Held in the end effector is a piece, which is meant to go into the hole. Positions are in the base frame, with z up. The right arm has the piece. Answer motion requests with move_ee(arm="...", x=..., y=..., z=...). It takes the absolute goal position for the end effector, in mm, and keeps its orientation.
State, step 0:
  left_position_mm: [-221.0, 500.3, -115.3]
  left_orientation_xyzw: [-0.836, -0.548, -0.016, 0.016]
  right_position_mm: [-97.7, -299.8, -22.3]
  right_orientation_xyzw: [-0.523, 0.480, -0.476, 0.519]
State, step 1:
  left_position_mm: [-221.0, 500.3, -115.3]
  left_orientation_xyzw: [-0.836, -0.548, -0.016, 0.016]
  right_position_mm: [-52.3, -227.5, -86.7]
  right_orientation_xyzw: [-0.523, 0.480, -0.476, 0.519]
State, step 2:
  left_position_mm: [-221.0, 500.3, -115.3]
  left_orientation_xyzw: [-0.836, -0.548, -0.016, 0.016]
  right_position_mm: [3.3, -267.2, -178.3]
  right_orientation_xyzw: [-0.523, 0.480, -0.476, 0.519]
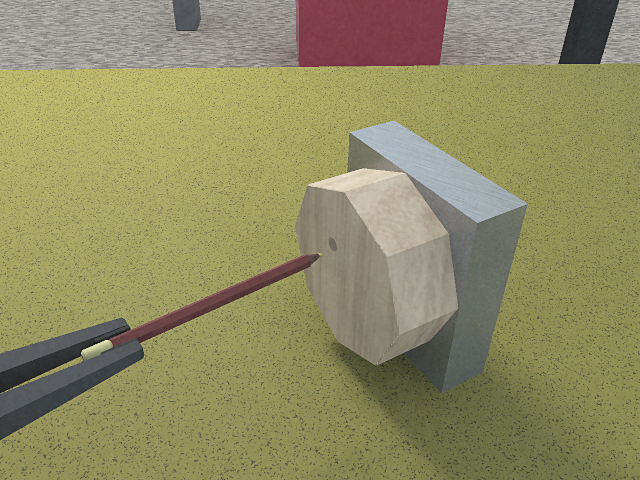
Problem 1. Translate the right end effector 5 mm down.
move_ee(arm="right", x=3.3, y=-267.2, z=-183.3)
